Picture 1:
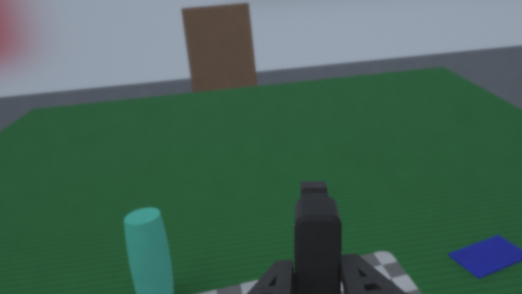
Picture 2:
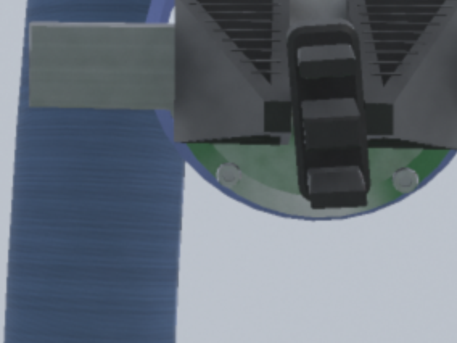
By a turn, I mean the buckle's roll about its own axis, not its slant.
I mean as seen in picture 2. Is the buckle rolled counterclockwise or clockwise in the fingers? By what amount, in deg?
Counterclockwise, 5 degrees
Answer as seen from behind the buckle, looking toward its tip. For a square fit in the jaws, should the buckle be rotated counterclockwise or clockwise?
Counterclockwise
